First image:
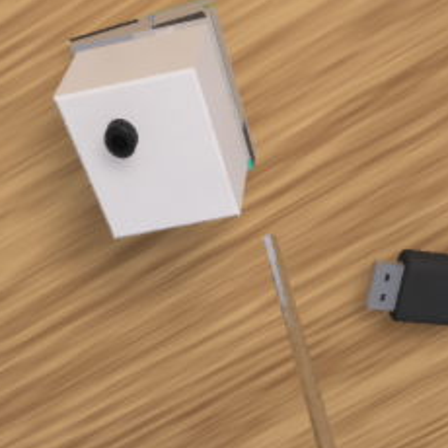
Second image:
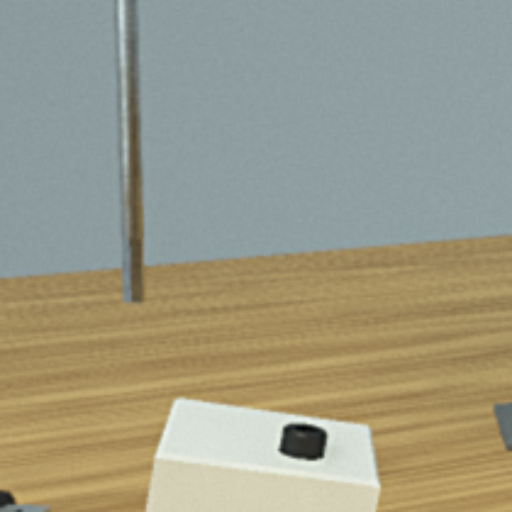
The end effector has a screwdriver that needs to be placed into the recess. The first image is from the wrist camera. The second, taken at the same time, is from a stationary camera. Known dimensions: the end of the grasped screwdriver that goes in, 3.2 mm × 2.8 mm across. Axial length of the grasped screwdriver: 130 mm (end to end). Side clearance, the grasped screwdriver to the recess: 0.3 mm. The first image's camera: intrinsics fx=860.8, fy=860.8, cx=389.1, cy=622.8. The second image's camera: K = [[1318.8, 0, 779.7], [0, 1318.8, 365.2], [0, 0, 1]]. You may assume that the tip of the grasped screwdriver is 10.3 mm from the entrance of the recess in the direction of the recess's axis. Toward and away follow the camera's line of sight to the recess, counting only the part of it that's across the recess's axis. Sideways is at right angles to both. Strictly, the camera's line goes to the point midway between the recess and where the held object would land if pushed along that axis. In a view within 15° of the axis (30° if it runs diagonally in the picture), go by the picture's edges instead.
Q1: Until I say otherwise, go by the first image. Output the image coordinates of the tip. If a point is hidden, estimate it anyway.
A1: (270, 239)

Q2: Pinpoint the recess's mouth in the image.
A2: (119, 143)

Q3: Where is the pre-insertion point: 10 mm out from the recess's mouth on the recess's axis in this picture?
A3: (111, 164)

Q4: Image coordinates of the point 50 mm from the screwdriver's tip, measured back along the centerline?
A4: (309, 385)

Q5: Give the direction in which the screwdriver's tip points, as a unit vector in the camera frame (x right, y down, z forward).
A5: [-0.23, -0.79, 0.56]

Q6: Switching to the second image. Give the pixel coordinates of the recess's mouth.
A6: (306, 428)

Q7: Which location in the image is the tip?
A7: (134, 302)

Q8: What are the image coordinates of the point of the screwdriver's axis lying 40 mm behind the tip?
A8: (127, 40)

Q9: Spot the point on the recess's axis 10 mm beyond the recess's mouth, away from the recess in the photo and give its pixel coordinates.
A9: (318, 365)

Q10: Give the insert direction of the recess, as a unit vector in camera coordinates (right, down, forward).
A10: [-0.24, 0.96, 0.16]

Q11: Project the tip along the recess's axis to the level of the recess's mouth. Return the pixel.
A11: (123, 365)

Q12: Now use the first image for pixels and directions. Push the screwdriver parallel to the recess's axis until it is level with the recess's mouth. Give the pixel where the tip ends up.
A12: (272, 217)

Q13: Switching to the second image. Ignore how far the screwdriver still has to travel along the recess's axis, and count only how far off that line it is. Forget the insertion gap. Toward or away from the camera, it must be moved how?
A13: Toward the camera

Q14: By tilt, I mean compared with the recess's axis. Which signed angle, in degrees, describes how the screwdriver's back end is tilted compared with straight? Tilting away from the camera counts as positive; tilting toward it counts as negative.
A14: +5.5°

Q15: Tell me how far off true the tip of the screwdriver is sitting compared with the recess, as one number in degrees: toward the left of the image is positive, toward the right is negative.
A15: -10.2°

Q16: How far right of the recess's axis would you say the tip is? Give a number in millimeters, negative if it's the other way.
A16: -27
